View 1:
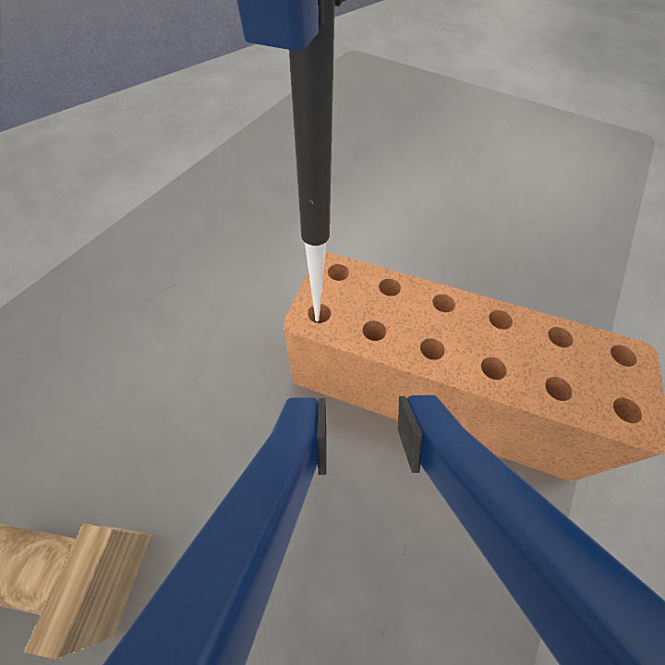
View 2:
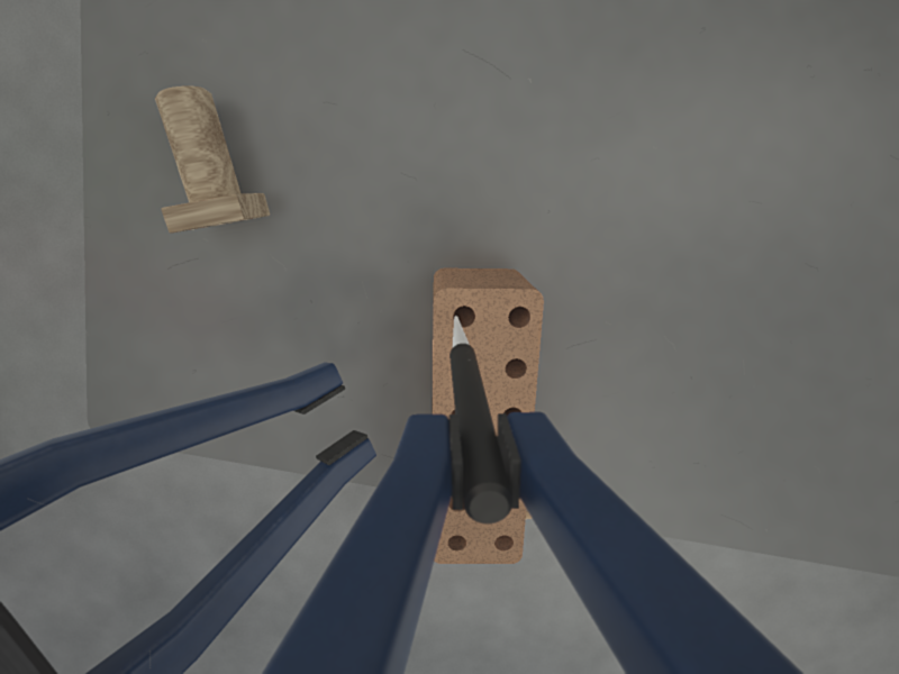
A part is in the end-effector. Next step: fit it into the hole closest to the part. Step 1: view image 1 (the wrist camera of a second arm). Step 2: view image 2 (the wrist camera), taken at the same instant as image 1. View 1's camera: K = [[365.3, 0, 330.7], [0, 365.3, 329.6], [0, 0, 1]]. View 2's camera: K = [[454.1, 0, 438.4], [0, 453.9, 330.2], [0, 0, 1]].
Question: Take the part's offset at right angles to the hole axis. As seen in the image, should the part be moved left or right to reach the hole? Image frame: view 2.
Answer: Right
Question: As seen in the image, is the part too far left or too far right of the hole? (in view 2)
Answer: Too far left
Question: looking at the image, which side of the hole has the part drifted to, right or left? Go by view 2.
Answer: left
